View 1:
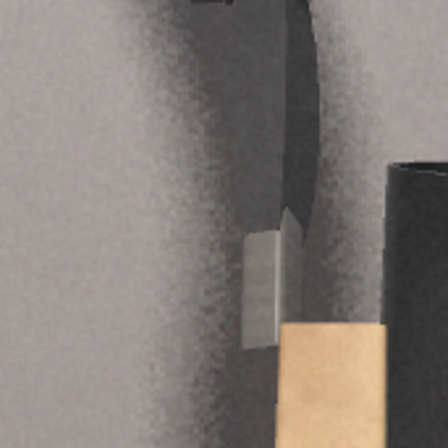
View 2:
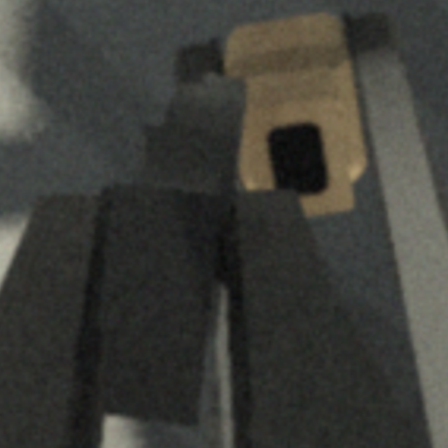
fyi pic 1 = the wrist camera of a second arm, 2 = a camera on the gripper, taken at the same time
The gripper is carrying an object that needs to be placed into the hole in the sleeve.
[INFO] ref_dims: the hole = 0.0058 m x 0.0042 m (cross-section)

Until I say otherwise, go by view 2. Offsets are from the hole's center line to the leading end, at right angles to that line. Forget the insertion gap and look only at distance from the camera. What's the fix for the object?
Move it away from the camera.
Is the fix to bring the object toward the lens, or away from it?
Away from the lens, 4.2 mm.
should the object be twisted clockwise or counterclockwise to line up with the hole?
counterclockwise
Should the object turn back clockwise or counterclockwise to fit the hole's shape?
counterclockwise
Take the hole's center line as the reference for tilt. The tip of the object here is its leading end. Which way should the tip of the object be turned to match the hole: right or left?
Left
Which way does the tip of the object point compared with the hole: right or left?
Right
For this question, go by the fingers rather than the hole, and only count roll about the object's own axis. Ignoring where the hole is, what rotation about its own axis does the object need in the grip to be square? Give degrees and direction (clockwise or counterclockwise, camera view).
8° counterclockwise
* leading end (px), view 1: (271, 359)
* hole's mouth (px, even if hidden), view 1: (335, 344)
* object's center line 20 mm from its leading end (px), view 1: (274, 133)
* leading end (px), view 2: (222, 108)
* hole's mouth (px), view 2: (297, 160)
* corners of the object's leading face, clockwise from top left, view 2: (203, 72), (249, 78), (242, 143), (196, 138)
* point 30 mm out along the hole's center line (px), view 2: (307, 302)
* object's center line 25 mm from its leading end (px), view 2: (198, 180)
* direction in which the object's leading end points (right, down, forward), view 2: [0.08, -0.02, 1.00]
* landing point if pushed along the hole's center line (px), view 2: (222, 106)
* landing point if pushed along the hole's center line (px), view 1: (271, 364)
